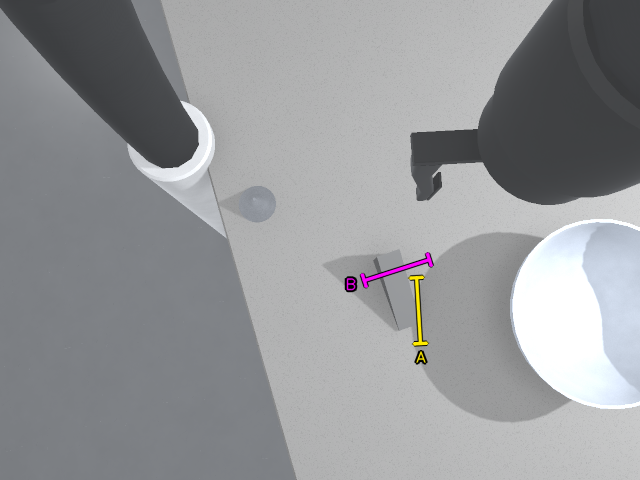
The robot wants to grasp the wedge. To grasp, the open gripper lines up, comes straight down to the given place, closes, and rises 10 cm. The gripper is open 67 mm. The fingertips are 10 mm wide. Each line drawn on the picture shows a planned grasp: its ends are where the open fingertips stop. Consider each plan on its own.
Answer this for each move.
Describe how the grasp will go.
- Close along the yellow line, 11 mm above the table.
A finger catches its edge, and pushes it aside.
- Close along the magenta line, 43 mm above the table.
The fingers miss it, and close on air.
